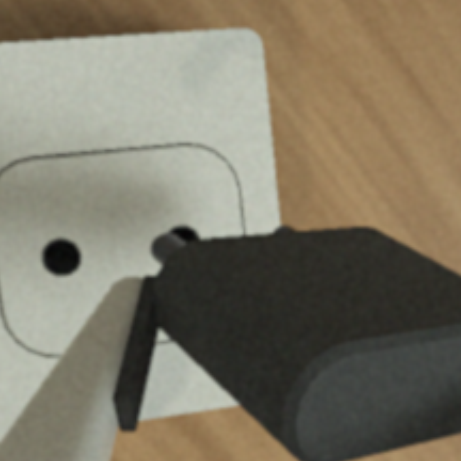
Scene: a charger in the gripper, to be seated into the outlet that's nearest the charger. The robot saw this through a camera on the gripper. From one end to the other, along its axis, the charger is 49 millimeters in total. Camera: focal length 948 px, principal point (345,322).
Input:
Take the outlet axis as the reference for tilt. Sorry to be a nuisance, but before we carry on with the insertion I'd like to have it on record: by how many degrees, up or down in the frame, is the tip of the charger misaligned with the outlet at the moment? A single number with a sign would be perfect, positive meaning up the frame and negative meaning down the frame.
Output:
+13.9°

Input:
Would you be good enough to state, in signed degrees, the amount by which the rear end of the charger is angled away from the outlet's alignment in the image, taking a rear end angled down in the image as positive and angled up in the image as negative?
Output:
+13.9°

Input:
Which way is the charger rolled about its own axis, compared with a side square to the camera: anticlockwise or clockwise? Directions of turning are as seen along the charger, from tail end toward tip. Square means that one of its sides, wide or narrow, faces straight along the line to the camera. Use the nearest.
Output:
anticlockwise

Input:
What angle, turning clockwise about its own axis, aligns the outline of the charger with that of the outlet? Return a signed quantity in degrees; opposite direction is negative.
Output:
-6.8

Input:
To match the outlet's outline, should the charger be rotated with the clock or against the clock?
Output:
against

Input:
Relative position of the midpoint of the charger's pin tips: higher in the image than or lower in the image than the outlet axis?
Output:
higher

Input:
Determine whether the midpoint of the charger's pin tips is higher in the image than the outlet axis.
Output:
yes

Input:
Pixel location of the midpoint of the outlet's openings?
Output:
(122,250)

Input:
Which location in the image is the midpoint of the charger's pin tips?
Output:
(224,241)

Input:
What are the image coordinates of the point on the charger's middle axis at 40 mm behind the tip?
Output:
(386,356)

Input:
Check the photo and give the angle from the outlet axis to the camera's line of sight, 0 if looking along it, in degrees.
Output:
6.5°

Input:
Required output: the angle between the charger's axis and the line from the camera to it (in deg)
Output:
33.8°

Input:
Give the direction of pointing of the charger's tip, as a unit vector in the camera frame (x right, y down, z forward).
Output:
[-0.55, -0.39, 0.74]

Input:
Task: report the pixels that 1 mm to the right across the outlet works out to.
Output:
6.4

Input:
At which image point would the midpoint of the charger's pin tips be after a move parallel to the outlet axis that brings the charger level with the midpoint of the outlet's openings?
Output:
(210,230)

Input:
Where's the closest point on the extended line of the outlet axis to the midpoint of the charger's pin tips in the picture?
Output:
(125,265)
